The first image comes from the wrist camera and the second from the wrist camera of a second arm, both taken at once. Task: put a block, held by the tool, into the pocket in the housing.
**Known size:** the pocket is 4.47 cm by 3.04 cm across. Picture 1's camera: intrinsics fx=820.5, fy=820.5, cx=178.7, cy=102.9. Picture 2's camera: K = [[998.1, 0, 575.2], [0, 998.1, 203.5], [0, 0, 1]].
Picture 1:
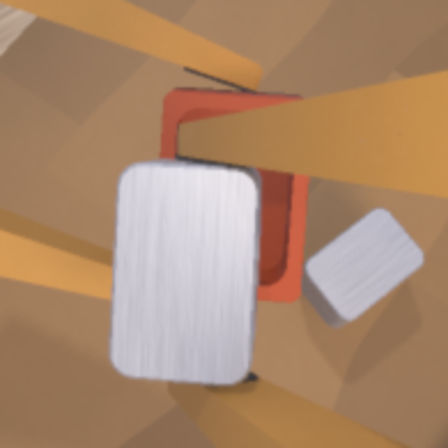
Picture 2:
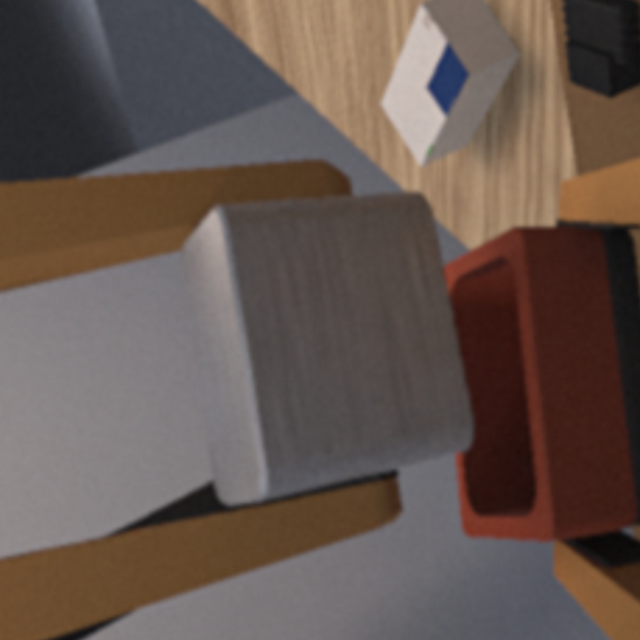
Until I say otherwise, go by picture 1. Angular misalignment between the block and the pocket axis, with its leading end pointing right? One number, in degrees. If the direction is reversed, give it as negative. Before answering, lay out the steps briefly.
Leading end at (199, 250)
30 mm back along its center line: (185, 271)
If it were straight, that would be at (192, 287)
The difference has a component of 7.8 px left
At about 4.95 px/mm, that's 7.8 / 4.95 = 1.6 mm
Its back end leans asin(1.6 / 30) = 3° that way, so its leading end points right
Answer: +3
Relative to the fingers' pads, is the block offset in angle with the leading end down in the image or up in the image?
Down
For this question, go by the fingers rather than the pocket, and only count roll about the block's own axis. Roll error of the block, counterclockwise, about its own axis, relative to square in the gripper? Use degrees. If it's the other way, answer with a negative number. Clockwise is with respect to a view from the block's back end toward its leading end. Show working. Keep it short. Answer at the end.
Across its leading end, its midline runs from (142, 247) to (256, 254)
Square in the fingers, that would run from (142, 247) to (256, 254)
So it's rolled about 0°
Answer: 0
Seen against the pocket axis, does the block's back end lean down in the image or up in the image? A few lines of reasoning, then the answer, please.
Leading end at (199, 250)
30 mm back along its center line: (185, 271)
If it were straight, that would be at (192, 287)
The difference has a component of 16.1 px up in the image
At about 4.87 px/mm, that's 16.1 / 4.87 = 3.3 mm
Its back end leans asin(3.3 / 30) = 6° that way, so its leading end points down in the image
Answer: Up
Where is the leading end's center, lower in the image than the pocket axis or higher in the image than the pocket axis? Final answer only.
Lower
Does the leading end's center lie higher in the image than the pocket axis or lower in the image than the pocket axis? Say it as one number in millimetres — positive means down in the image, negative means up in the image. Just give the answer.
+10.2
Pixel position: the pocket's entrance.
(232, 197)
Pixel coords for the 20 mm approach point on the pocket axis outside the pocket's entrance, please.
(231, 213)
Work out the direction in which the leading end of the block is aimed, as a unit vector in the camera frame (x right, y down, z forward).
[0.12, 0.04, 0.99]
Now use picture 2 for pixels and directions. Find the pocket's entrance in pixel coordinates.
(488, 388)
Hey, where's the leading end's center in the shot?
(418, 328)
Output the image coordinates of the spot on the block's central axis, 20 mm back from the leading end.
(303, 346)
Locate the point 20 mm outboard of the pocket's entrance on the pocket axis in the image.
(382, 397)
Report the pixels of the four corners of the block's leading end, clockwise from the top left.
(367, 231), (427, 187), (479, 444), (410, 457)
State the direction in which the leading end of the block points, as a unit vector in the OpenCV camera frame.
[0.82, -0.08, 0.56]
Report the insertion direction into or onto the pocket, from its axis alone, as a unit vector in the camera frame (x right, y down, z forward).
[0.87, 0.01, 0.49]
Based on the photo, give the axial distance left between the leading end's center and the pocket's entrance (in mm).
15.1
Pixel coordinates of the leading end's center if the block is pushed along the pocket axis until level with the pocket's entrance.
(499, 324)
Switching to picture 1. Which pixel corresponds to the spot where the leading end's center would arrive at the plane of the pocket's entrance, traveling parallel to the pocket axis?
(201, 236)
